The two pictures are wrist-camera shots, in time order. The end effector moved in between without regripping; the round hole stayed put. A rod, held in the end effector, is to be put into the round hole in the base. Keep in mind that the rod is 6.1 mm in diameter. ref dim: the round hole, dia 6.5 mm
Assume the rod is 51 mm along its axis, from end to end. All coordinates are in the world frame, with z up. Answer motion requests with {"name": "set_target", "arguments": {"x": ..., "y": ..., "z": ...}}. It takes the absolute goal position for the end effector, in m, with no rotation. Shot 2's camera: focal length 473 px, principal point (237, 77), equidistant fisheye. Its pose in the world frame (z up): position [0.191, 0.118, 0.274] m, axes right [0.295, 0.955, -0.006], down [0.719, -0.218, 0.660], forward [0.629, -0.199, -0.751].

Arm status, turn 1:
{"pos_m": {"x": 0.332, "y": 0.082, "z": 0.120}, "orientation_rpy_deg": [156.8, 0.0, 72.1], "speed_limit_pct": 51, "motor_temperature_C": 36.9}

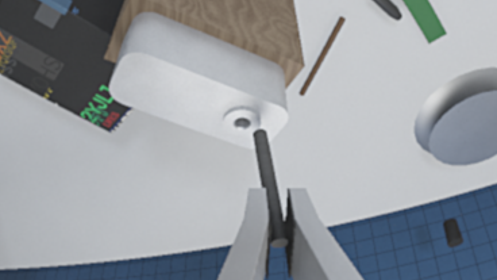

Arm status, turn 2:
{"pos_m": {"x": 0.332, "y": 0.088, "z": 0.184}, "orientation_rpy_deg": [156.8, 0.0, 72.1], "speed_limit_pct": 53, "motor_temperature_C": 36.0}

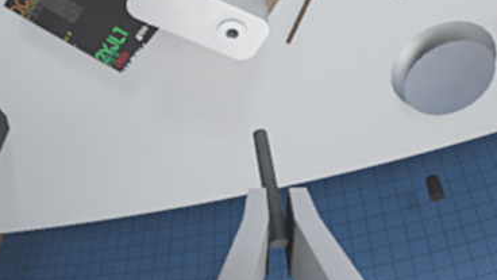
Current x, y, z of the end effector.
{"x": 0.332, "y": 0.088, "z": 0.184}
